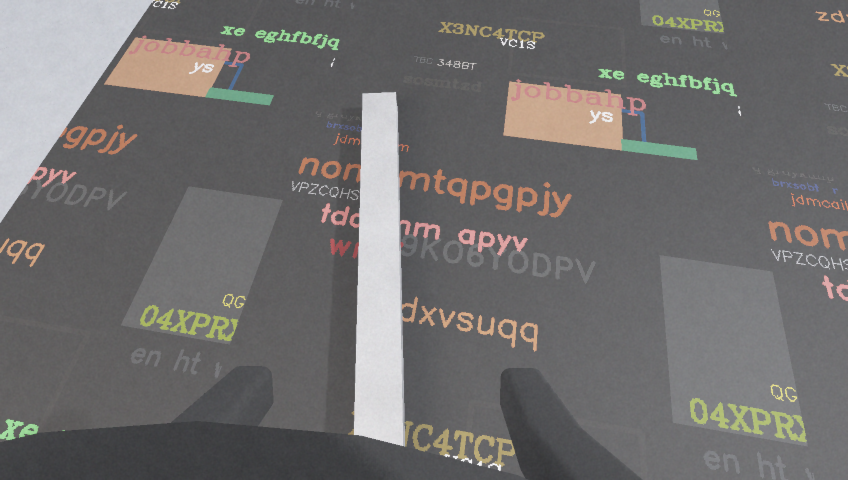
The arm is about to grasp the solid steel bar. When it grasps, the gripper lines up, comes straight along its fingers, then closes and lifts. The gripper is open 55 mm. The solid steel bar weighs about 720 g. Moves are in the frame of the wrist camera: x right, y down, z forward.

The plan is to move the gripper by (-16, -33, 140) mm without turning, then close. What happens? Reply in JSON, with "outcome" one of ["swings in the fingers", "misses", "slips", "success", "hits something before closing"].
{"outcome": "success"}

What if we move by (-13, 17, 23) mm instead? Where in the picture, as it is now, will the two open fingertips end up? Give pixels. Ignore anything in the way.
(257, 418) and (442, 419)
